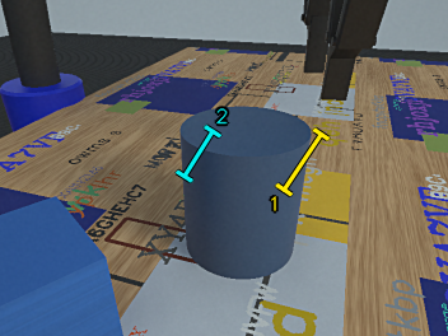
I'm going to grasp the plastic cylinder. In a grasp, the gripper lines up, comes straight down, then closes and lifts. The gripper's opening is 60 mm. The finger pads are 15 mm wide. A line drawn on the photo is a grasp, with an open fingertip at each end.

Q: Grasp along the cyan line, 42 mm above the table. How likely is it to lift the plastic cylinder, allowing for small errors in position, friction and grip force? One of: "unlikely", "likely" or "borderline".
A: unlikely
